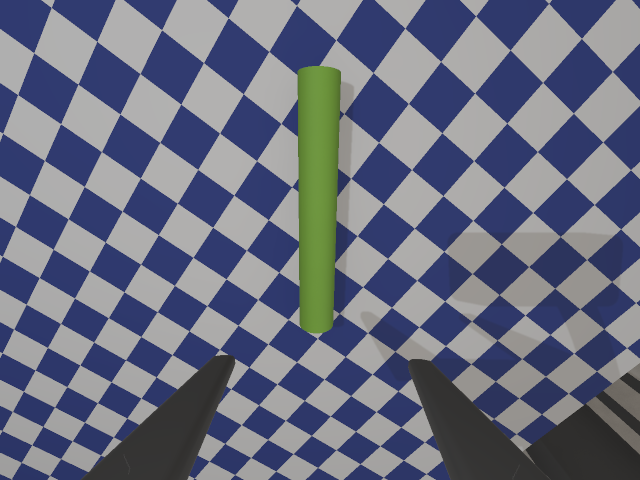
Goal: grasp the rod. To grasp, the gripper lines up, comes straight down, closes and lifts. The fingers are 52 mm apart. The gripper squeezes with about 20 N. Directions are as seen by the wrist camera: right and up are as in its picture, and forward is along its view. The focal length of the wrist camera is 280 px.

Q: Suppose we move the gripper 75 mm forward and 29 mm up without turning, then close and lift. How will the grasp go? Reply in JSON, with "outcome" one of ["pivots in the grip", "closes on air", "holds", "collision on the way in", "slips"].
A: {"outcome": "slips"}

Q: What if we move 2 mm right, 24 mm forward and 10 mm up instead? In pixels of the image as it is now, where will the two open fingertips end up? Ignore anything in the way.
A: [259, 307] and [394, 309]

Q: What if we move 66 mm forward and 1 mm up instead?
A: [272, 306] and [369, 307]

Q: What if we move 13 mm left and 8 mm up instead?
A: [192, 334] and [365, 338]

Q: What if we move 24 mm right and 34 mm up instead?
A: [315, 248] and [489, 250]

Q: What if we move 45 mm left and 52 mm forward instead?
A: [174, 314] and [280, 316]

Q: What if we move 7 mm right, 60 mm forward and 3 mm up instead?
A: [283, 304] and [384, 305]

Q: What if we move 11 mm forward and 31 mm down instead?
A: [244, 439] and [398, 443]

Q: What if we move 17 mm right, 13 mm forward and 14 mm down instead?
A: [294, 383] and [444, 387]
